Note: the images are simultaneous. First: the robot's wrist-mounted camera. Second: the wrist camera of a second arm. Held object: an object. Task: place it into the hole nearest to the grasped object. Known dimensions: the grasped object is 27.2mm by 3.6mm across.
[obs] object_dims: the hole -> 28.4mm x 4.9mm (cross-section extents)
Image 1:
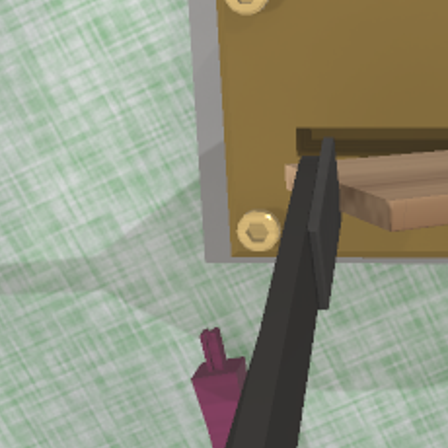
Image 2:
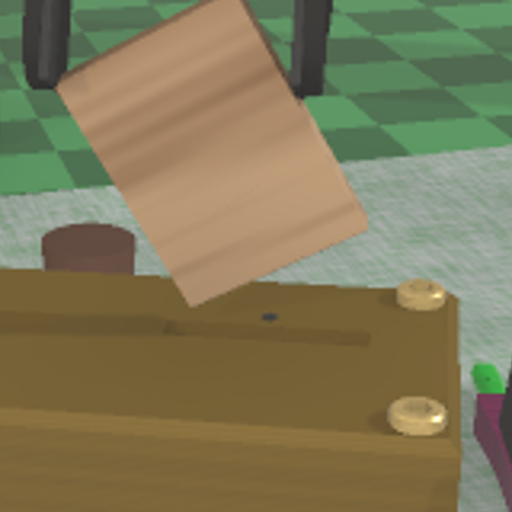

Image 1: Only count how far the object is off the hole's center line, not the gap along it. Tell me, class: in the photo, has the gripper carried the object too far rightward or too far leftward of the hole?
It has carried it too far leftward.

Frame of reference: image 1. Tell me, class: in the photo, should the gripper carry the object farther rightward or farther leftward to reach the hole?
It should carry it farther rightward.

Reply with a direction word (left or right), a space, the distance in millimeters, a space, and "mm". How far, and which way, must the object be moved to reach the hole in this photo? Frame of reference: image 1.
right 1.2 mm

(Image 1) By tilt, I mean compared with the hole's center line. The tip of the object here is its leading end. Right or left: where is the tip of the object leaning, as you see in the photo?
left

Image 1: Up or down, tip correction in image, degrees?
Up 5.0°

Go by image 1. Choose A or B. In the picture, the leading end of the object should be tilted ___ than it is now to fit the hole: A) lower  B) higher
B

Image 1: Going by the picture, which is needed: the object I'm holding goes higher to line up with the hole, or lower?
higher

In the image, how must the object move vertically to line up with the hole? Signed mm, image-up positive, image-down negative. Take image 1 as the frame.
+2.1 mm

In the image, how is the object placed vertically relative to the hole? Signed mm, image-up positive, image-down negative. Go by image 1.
-2.1 mm
